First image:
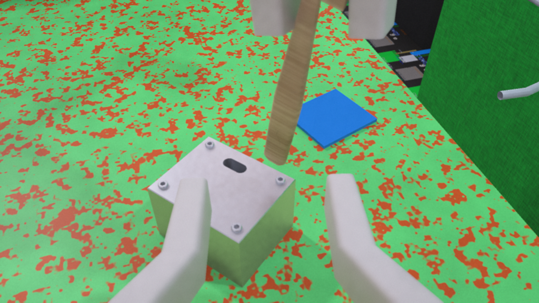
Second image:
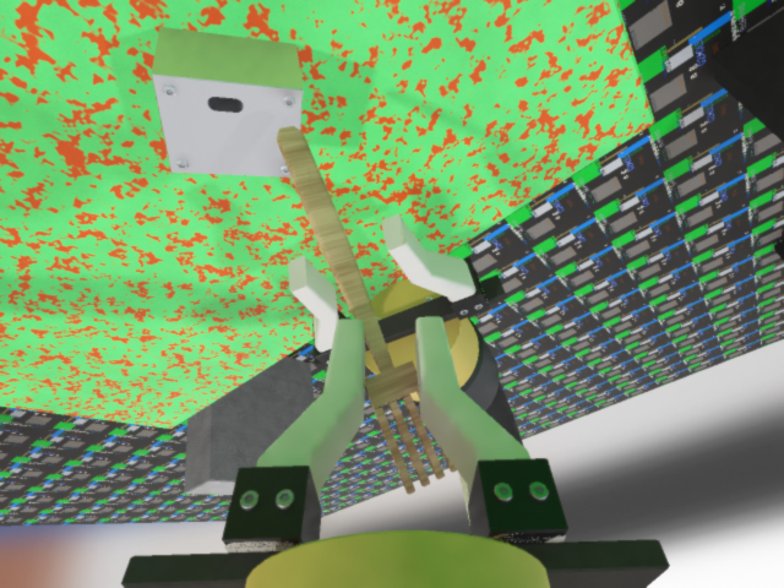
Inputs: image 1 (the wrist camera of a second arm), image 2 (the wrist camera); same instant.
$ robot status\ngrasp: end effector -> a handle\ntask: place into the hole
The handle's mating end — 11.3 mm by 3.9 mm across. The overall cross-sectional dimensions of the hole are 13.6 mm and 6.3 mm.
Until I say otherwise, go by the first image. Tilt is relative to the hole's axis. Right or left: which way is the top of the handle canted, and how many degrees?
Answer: Right, 4 degrees
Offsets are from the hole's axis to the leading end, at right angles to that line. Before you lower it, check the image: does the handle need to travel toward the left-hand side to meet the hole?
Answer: Yes
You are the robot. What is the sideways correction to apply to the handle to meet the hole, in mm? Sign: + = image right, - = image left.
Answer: -19.1 mm
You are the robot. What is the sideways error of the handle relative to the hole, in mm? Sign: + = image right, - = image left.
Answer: +19.1 mm
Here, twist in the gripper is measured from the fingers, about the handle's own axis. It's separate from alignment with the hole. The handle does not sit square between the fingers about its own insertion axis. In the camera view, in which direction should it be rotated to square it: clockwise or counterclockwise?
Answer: Counterclockwise
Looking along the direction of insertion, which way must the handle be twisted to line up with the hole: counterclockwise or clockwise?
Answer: clockwise
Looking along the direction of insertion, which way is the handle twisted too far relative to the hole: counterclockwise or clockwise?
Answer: counterclockwise
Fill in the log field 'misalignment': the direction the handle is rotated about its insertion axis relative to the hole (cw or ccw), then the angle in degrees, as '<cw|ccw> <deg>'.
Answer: ccw 5
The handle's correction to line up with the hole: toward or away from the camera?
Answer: Away
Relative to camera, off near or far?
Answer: Near
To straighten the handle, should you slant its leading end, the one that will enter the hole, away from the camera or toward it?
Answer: toward
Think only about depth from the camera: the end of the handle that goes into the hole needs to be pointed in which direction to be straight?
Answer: Toward the camera
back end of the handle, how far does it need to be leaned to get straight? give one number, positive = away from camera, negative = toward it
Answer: +20°
